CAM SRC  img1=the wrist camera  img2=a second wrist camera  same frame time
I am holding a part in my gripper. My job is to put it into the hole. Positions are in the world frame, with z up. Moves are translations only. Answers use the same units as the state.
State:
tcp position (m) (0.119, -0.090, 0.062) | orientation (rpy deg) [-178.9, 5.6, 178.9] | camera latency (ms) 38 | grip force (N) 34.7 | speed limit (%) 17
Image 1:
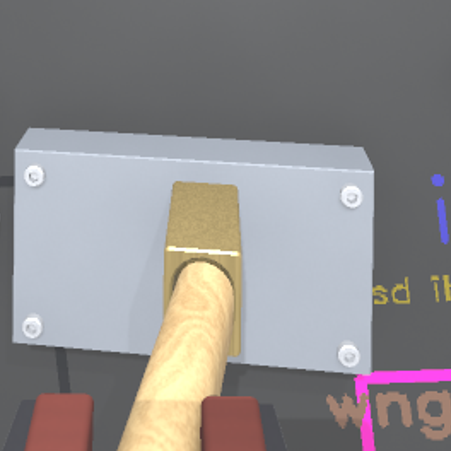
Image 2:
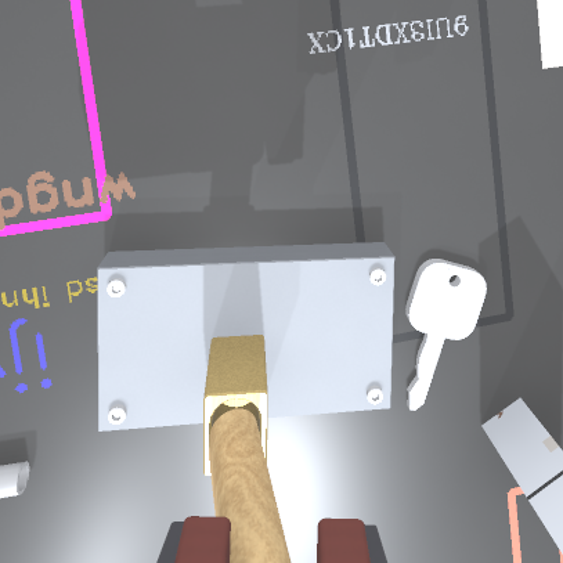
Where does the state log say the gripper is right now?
(0.119, -0.090, 0.062)

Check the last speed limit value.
17%

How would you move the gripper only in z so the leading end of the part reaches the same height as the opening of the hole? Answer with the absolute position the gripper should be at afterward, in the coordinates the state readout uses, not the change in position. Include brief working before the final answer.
Now at (0.119, -0.090, 0.062)
Move by (0.000, 0.000, -0.001)
x: 0.119 + 0.000 = 0.119
y: -0.090 + 0.000 = -0.090
z: 0.062 - 0.001 = 0.061
Answer: (0.119, -0.090, 0.061)

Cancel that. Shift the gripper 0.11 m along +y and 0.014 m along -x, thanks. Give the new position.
(0.105, 0.020, 0.062)
